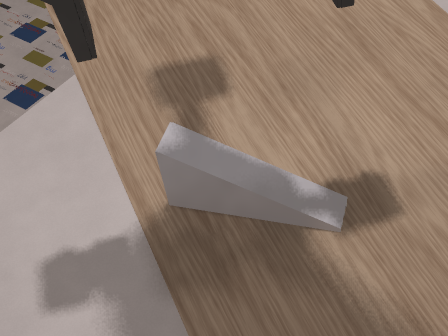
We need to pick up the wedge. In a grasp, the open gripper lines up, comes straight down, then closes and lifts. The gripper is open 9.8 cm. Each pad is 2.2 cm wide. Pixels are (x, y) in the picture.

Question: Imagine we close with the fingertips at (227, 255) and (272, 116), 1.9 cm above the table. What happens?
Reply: It's held firmly, and lifts cleanly.
